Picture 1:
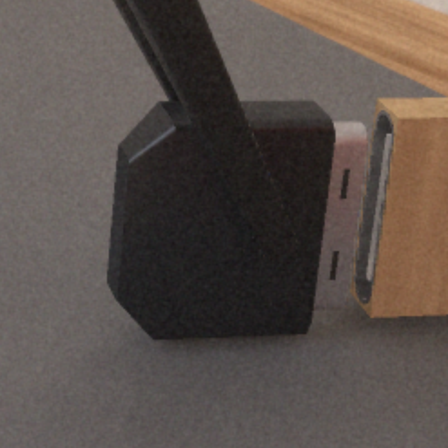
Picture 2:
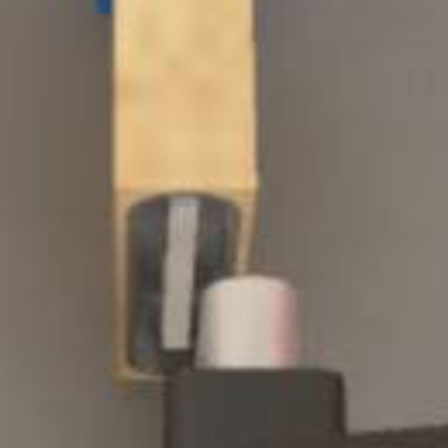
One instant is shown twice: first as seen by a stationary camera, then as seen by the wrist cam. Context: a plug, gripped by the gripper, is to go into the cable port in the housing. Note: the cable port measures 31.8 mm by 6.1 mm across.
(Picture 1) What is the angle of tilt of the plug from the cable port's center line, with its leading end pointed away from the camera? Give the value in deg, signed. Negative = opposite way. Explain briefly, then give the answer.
Leading end at (351, 216)
30 mm back along its center line: (166, 221)
If it were straight, that would be at (166, 221)
The difference has a component of 0.0 px further from the camera
At about 1.81 px/mm, that's 0.0 / 1.81 = 0.0 mm
Its rear end leans asin(0.0 / 30) = 0° that way
Answer: 0
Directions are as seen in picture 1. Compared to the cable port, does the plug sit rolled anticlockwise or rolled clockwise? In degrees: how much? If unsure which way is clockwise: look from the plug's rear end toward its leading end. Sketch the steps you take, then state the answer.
Across its leading end, its midline runs from (339, 305) to (363, 124)
Matched to the cable port, that would run from (339, 305) to (363, 124)
So it's rolled about 0°
Answer: 0°
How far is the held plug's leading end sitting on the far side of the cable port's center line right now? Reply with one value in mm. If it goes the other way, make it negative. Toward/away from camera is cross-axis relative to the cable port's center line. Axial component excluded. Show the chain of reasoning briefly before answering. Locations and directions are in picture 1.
Picture 1: leading end at (351, 216), cable port at (373, 208)
Picture 2: leading end at (239, 364), cable port at (179, 293)
Let g be the gap along the axis, d the offset away from picture 1's camera, and s the offset downward in picture 1
s ≈ 1.2 mm
In picture 1 it looks 3.5 mm out along the axis: 0.92 g + 0.4 d = 3.5
In picture 2 it looks 4.0 mm across the axis (right is positive): -0.92 d + 0.4 s = 4.0
Solving: g = 5.5 mm, d = -3.8 mm
Answer: -3.8
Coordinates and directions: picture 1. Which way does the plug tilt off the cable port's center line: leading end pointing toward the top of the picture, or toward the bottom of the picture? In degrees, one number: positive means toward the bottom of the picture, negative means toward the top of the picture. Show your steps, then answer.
Leading end at (351, 216)
30 mm back along its center line: (166, 221)
If it were straight, that would be at (166, 221)
The difference has a component of 0.1 px toward the bottom of the picture
At about 6.57 px/mm, that's 0.1 / 6.57 = 0.0 mm
Its rear end leans asin(0.0 / 30) = 0° that way
Answer: 0
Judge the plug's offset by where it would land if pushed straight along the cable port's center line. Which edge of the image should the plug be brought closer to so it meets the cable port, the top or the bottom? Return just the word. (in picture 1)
top
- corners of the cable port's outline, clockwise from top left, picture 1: (378, 110), (394, 124), (368, 305), (354, 287)
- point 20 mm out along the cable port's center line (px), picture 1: (253, 211)
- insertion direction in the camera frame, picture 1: [0.98, 0.00, 0.19]
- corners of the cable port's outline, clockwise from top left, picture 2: (136, 197), (233, 197), (215, 372), (134, 372)
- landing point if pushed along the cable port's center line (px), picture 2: (237, 290)
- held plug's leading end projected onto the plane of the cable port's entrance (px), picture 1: (383, 216)
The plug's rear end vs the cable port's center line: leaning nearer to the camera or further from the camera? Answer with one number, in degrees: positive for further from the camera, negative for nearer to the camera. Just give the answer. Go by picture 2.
0
